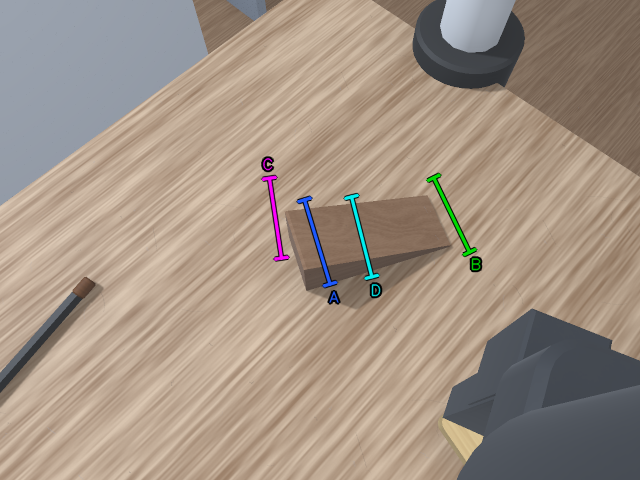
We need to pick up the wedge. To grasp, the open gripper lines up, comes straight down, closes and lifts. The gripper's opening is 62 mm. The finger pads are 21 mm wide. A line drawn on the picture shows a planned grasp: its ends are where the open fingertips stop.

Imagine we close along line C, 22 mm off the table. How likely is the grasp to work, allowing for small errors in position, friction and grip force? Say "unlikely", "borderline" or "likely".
unlikely
